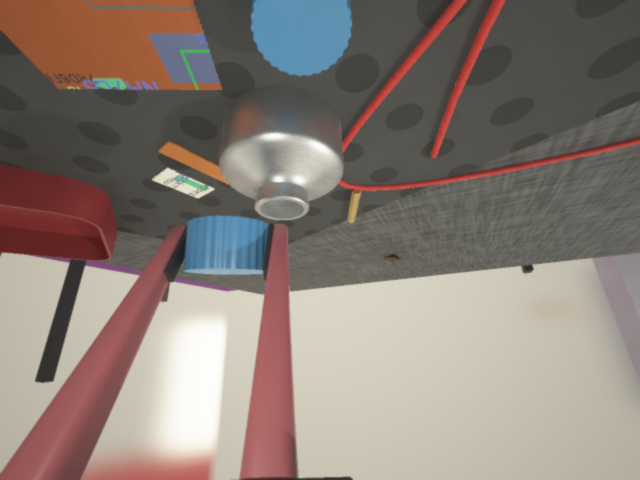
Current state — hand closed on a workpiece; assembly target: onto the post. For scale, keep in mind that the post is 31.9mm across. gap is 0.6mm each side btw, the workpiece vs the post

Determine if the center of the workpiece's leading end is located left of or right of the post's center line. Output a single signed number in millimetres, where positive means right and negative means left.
-25.8

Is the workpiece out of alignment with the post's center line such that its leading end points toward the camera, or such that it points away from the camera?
Toward

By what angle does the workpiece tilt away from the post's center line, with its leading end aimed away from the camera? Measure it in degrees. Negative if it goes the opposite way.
-9

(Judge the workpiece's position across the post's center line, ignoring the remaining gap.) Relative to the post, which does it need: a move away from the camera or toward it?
away

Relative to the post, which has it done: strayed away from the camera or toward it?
toward

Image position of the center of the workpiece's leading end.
(230, 226)

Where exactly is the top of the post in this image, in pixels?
(282, 209)

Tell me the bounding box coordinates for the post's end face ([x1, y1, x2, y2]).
[256, 197, 307, 220]

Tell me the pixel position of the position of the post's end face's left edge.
(255, 208)

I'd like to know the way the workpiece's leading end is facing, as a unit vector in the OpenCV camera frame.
[-0.01, -0.98, 0.20]

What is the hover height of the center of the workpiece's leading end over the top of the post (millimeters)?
22.0 mm

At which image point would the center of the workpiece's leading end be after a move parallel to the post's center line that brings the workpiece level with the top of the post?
(234, 185)
